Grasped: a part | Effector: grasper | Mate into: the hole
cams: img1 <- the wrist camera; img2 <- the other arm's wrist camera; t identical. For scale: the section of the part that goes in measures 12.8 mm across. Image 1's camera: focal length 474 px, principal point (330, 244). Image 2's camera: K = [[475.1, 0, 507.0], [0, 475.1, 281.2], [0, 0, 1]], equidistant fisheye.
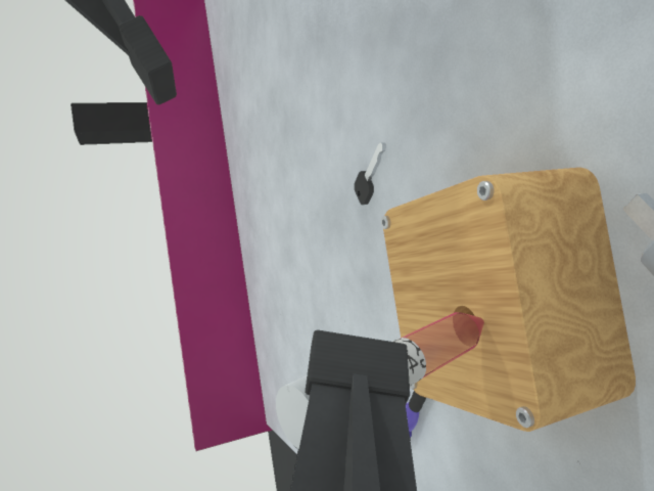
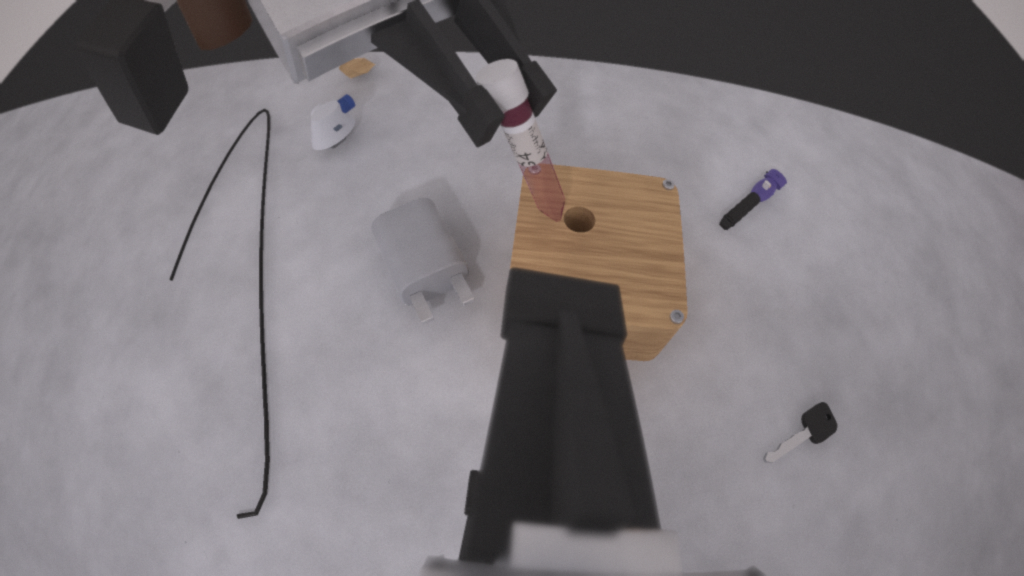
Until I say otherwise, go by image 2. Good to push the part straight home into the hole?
Not yet. Tilt the part's back end 20° right and 3° to the near side, pivoting on its tip. Shift the part 9.9 mm right and 3.0 mm to the far side. Then push it straight in.
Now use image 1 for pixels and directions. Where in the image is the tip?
(479, 321)
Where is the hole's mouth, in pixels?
(465, 325)
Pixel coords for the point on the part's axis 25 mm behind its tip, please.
(437, 343)
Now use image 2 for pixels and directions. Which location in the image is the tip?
(557, 219)
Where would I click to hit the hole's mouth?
(579, 219)
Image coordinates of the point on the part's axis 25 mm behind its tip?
(542, 181)
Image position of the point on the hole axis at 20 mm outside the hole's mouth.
(584, 192)
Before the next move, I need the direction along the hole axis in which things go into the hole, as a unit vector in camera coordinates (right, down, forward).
[0.01, 0.46, 0.89]
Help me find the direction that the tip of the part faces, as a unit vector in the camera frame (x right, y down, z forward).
[0.33, 0.54, 0.77]
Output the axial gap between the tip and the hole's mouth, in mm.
1.2 mm
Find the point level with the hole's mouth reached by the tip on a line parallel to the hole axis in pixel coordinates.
(557, 220)
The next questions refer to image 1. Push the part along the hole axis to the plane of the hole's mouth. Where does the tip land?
(482, 321)
